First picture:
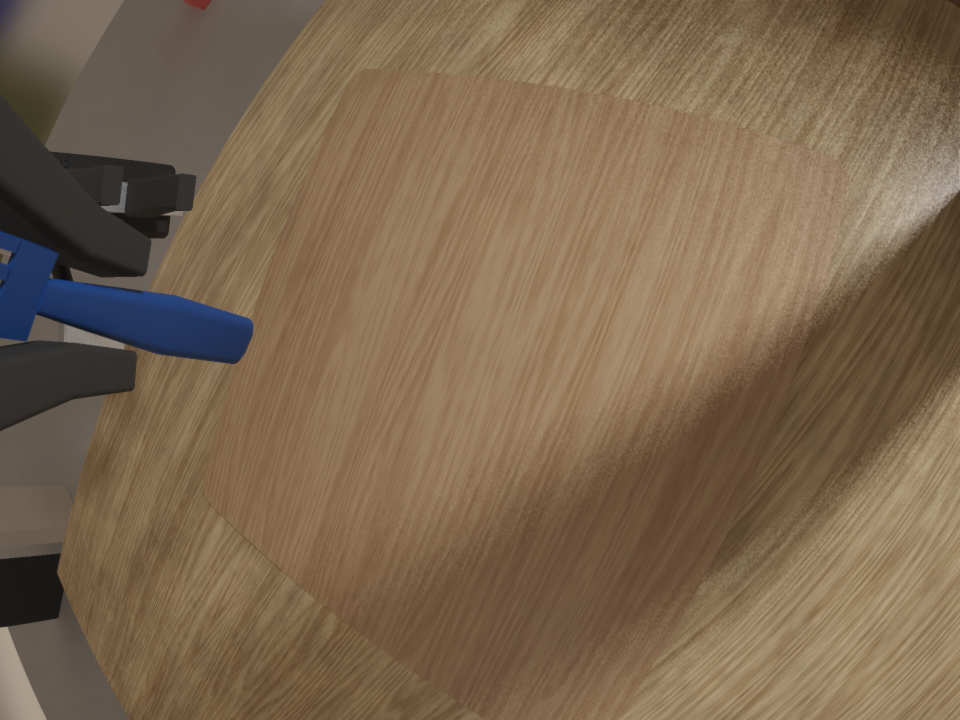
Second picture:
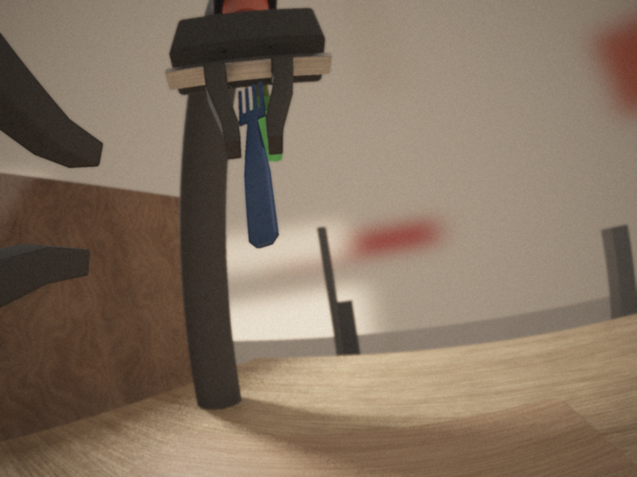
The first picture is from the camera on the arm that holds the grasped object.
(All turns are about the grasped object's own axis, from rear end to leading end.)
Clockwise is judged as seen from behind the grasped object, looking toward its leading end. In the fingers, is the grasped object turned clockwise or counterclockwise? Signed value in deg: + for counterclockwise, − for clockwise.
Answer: -22

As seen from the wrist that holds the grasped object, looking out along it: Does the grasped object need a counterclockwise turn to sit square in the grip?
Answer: yes

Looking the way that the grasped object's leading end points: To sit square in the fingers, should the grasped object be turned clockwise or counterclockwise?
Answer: counterclockwise
